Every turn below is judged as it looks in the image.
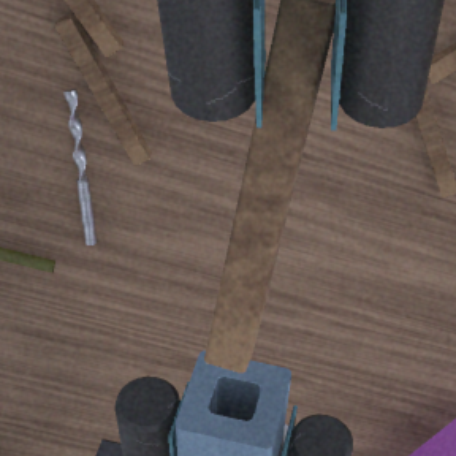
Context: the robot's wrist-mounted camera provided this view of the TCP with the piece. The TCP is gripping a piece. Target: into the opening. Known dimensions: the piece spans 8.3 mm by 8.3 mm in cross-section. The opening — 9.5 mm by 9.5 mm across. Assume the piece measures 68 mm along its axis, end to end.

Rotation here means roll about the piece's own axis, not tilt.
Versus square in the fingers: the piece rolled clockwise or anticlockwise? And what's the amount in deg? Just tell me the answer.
Clockwise, 9°

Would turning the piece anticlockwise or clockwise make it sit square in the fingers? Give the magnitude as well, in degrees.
Anticlockwise, 9°
